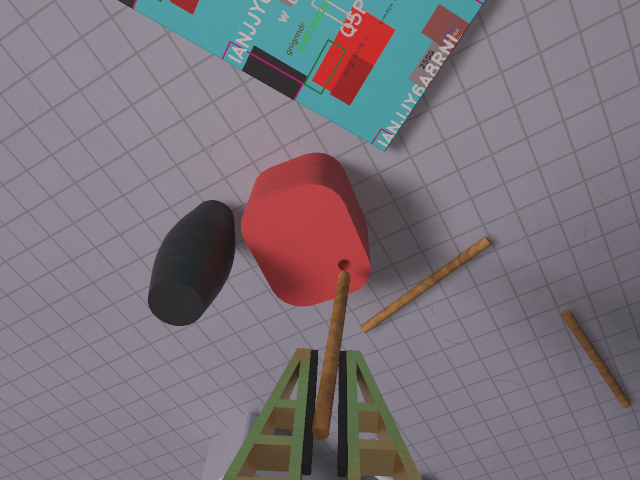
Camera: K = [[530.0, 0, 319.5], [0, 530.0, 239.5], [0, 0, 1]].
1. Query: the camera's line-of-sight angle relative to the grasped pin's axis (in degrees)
34.0°
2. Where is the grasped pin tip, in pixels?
(344, 275)
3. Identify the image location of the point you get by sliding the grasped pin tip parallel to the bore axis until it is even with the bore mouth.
(344, 265)
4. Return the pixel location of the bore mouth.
(344, 265)
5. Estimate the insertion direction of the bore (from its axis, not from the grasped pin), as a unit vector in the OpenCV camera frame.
[0.04, -0.50, 0.86]
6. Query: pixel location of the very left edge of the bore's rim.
(337, 265)
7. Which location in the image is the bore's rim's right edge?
(351, 265)
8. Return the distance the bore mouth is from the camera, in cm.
19.6 cm
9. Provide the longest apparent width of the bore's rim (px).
13 px
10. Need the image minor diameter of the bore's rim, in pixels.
11 px
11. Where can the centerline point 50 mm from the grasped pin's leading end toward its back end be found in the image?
(328, 375)
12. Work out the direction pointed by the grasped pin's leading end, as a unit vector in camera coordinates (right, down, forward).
[0.13, -0.50, 0.86]
